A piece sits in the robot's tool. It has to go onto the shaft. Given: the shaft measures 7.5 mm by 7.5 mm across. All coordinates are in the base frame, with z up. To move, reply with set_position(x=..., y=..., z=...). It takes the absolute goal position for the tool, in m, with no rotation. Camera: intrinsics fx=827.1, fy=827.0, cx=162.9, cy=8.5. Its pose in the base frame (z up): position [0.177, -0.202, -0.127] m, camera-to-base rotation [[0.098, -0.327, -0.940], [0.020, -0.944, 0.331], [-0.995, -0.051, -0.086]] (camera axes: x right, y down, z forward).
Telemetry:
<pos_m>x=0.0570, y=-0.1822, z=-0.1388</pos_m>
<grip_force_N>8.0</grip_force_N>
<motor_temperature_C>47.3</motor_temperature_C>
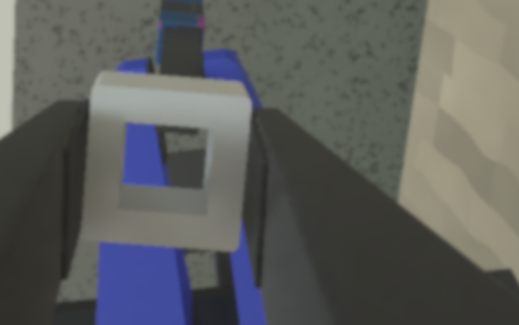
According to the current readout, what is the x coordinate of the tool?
0.0570 m

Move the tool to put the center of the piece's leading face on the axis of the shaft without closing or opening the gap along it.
set_position(x=0.0570, y=-0.1825, z=-0.1406)
